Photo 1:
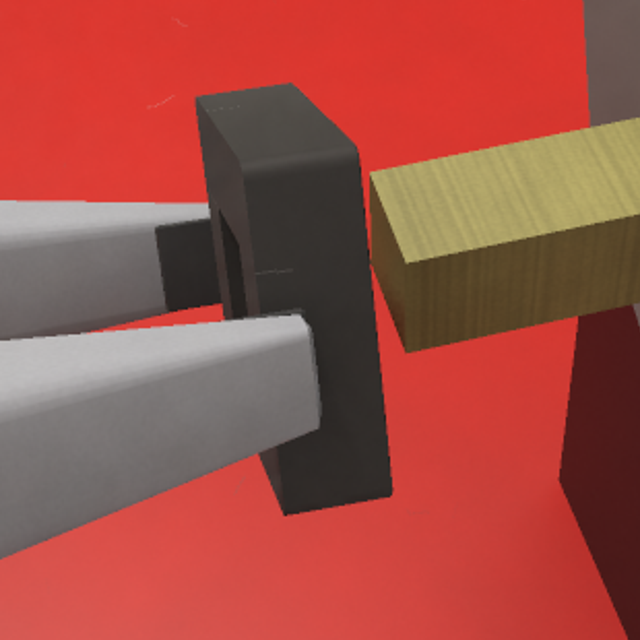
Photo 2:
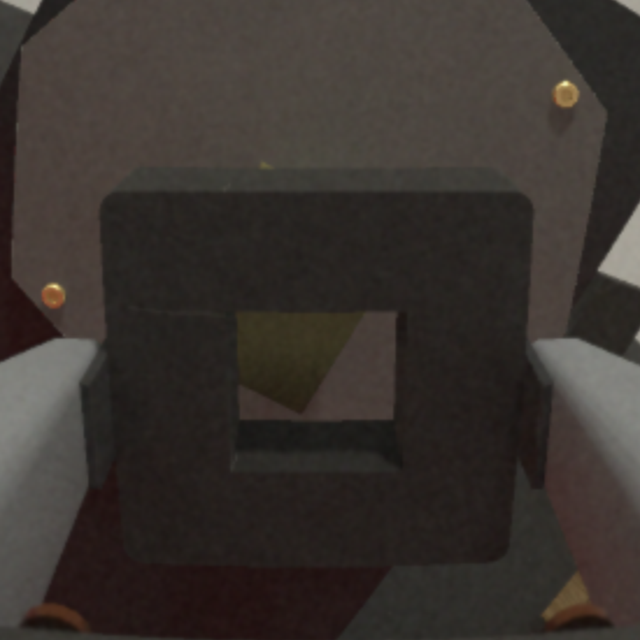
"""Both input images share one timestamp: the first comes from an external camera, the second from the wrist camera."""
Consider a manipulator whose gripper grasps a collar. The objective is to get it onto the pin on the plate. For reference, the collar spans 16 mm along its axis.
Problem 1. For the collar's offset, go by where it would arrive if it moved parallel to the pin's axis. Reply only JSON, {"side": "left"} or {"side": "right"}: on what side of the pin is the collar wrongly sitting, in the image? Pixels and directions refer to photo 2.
{"side": "right"}
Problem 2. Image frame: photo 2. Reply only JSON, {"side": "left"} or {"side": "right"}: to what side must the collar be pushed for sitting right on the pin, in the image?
{"side": "left"}
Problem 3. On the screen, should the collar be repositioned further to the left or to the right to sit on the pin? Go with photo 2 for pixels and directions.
It should be repositioned further to the left.
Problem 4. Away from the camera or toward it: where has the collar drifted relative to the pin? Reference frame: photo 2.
Toward it
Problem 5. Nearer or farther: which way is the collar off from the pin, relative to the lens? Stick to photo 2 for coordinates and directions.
Nearer
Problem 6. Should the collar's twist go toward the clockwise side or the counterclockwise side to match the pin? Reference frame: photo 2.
clockwise
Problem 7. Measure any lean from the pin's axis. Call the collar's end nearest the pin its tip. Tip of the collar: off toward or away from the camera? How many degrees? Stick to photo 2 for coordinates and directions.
Away, 3°
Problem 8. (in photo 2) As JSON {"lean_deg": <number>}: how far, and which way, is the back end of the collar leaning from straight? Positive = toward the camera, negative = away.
{"lean_deg": 3}
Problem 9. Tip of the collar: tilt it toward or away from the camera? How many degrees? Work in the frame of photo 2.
Toward, 3°
